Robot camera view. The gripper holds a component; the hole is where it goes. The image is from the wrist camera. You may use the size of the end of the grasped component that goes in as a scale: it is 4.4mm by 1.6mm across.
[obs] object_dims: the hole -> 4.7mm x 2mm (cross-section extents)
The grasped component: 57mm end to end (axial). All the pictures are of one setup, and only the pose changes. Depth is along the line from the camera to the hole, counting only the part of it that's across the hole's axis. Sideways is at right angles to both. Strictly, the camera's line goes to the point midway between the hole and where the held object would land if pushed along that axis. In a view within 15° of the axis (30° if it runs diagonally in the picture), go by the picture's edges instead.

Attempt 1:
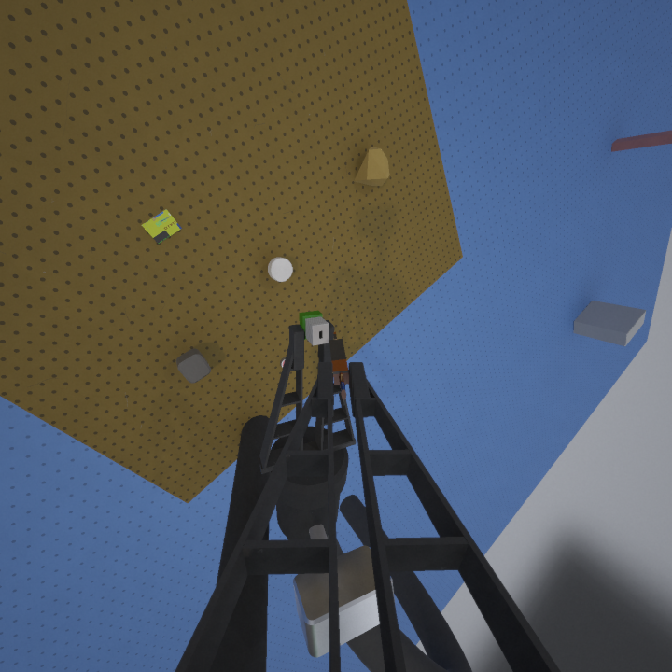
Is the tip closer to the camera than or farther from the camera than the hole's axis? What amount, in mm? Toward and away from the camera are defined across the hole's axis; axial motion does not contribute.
7 mm farther

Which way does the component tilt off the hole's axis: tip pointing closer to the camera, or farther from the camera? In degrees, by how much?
7° farther

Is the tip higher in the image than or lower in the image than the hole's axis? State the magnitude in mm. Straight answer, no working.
6 mm higher
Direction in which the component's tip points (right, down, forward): [-0.08, -0.51, 0.86]

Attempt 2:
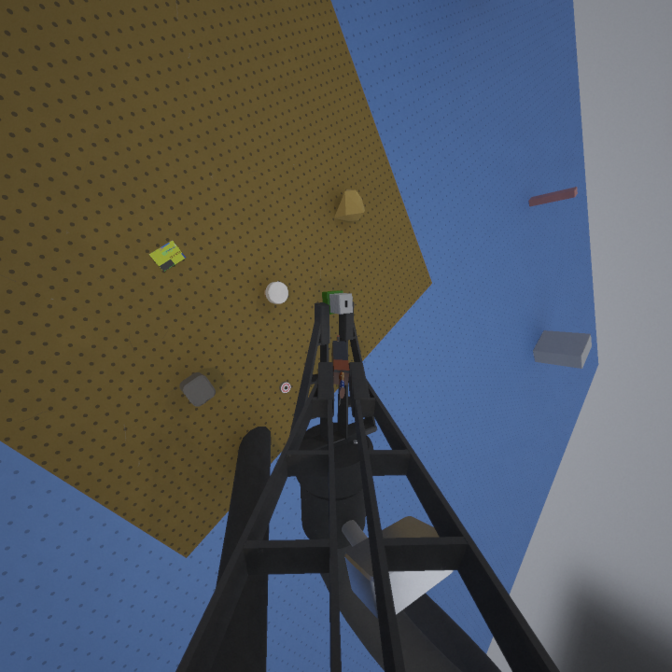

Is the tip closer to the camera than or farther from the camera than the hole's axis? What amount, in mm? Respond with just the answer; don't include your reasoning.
12 mm closer

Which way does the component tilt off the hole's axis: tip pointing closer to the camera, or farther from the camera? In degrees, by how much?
24° farther

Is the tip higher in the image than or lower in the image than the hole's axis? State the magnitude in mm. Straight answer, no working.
24 mm lower
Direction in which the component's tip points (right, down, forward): [-0.03, -0.46, 0.89]

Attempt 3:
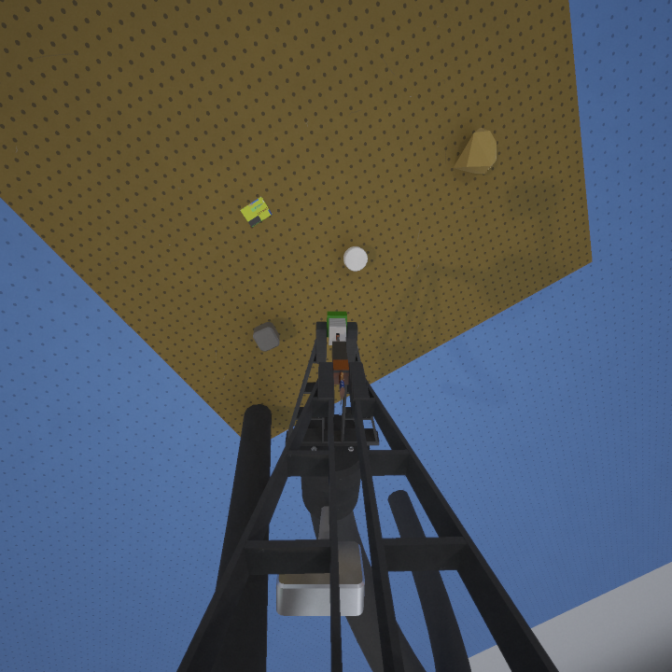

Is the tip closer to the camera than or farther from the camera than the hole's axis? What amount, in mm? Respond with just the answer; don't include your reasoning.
0 mm

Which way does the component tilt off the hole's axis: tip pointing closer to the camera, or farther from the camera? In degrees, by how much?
0°

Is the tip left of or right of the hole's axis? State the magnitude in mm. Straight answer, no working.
0 mm
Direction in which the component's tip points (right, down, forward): [-0.03, -0.46, 0.89]

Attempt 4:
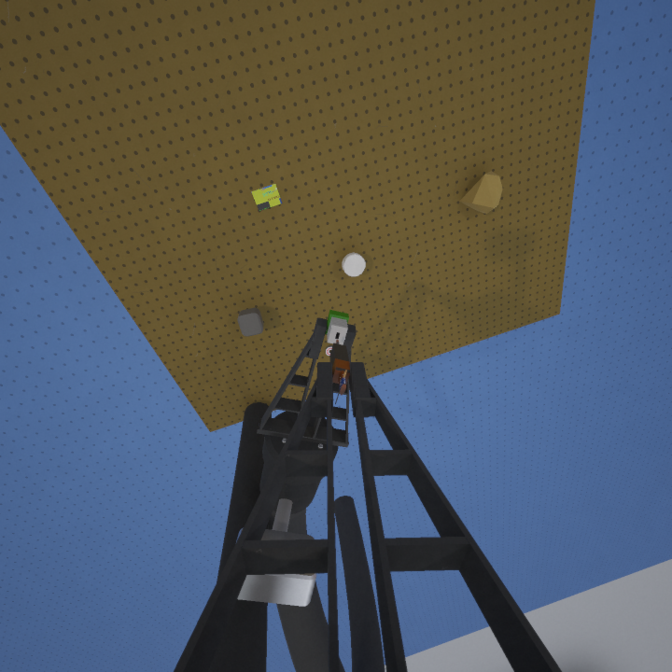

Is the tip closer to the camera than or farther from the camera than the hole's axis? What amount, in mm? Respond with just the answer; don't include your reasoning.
1 mm farther

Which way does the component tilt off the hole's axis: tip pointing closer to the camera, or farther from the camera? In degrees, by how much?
5° farther

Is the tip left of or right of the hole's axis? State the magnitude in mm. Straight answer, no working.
1 mm left
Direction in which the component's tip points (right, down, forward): [-0.05, -0.37, 0.93]

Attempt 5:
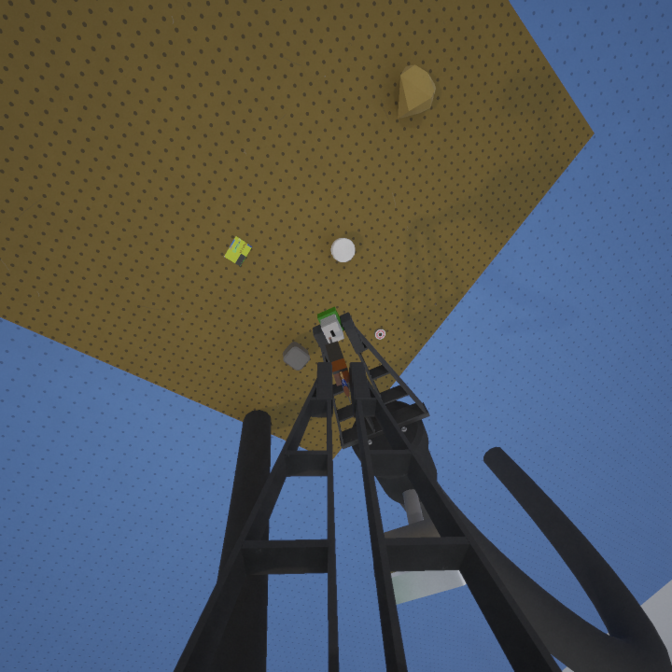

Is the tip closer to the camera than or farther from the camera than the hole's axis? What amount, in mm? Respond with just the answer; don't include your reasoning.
2 mm farther

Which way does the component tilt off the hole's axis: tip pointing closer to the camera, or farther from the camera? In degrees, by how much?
1° farther

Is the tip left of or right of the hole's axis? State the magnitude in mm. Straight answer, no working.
2 mm left
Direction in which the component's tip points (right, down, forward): [-0.15, -0.42, 0.90]

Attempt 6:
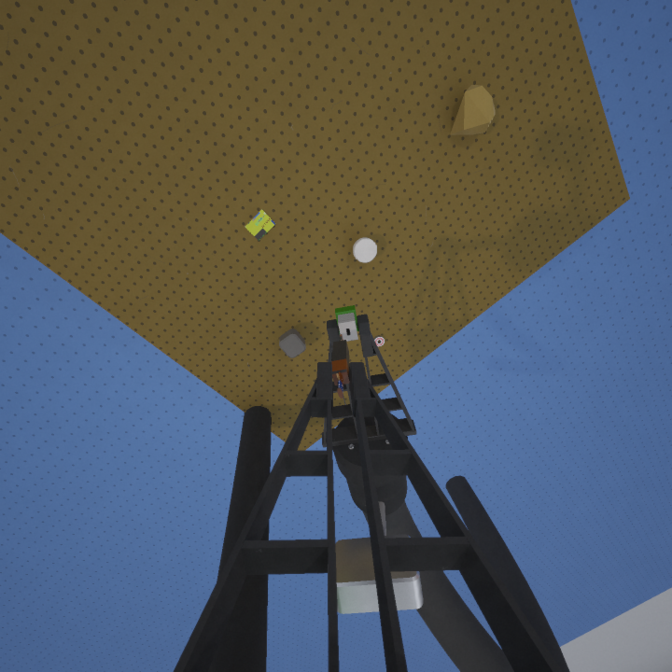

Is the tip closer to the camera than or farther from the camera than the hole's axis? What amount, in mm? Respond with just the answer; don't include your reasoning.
3 mm farther

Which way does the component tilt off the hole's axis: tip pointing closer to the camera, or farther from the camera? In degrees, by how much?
0°

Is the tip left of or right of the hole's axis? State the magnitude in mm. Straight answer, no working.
5 mm left
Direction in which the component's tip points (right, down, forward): [0.03, -0.47, 0.88]

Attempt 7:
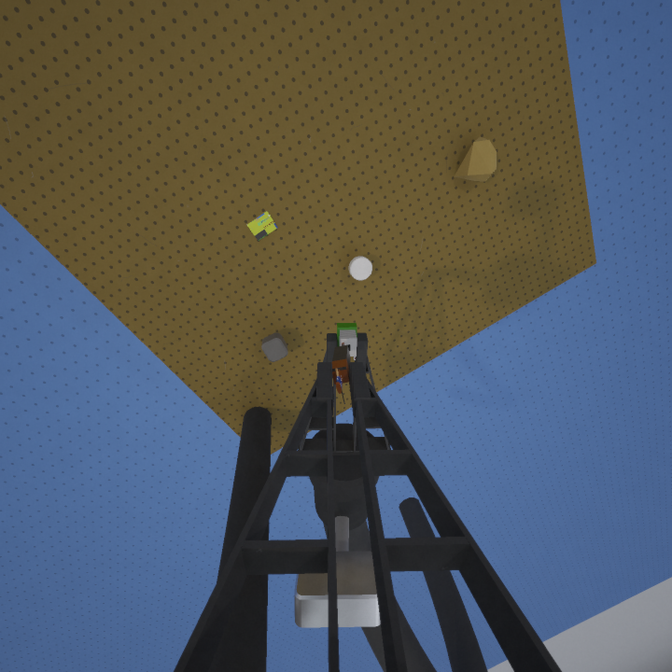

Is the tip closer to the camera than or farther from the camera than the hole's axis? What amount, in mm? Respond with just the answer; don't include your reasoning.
4 mm closer

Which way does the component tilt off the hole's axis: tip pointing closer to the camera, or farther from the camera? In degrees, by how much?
8° farther

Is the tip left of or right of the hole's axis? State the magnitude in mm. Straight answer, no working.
3 mm left
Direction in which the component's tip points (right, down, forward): [0.07, -0.32, 0.94]

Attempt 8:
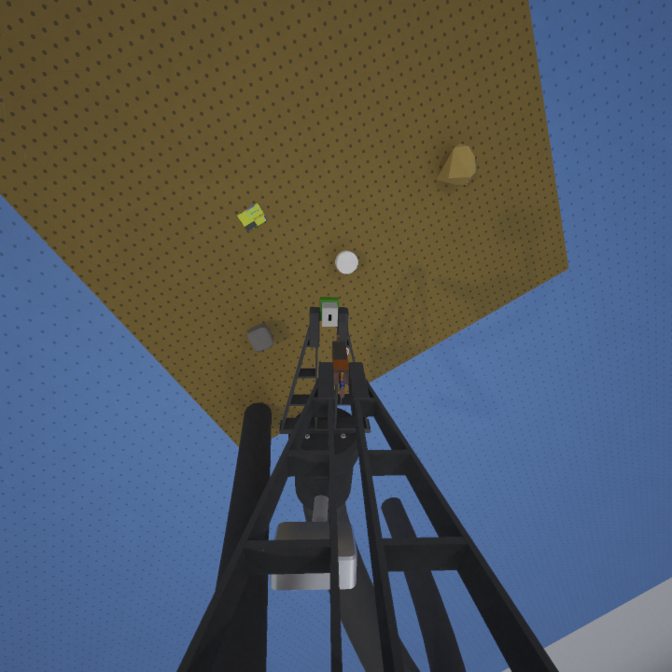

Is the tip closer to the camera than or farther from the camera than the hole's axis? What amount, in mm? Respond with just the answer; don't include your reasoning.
6 mm farther

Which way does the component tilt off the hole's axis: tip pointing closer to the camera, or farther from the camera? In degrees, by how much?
3° closer

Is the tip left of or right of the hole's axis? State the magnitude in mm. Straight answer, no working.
3 mm right
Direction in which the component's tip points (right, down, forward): [-0.03, -0.46, 0.89]
